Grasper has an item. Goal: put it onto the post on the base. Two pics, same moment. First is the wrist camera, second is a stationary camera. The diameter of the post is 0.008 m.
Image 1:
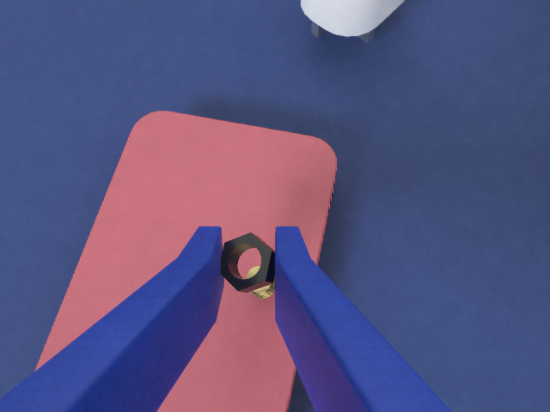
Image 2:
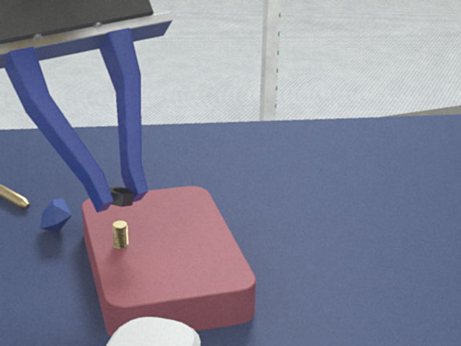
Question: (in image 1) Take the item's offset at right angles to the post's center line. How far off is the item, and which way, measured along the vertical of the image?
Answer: 0.8 mm toward the top
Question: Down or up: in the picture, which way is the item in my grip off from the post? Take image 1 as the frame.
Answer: up
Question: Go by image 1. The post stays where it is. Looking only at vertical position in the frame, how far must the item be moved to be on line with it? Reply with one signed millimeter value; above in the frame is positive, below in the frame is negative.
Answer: -0.8 mm
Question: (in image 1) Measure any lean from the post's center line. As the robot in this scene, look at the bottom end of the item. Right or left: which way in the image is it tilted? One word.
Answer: right
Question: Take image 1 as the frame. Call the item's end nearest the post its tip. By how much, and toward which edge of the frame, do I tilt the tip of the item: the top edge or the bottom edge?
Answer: 6° toward the bottom edge
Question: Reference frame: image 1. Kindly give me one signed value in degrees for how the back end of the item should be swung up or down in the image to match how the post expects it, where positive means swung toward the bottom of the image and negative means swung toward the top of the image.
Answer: -6°
